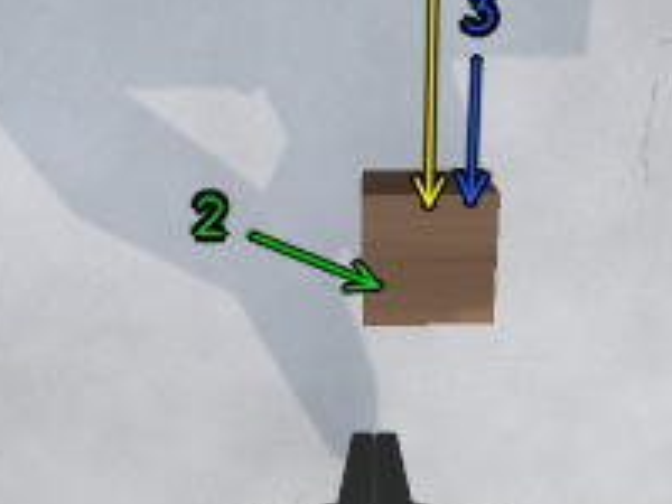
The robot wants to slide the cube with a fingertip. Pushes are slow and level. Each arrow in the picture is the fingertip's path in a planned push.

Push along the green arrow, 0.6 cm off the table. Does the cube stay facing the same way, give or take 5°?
No

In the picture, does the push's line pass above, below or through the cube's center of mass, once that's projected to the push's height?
Below it

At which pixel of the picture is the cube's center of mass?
[425, 244]

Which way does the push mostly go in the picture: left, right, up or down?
right

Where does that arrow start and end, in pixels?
From [252, 235] to [376, 285]
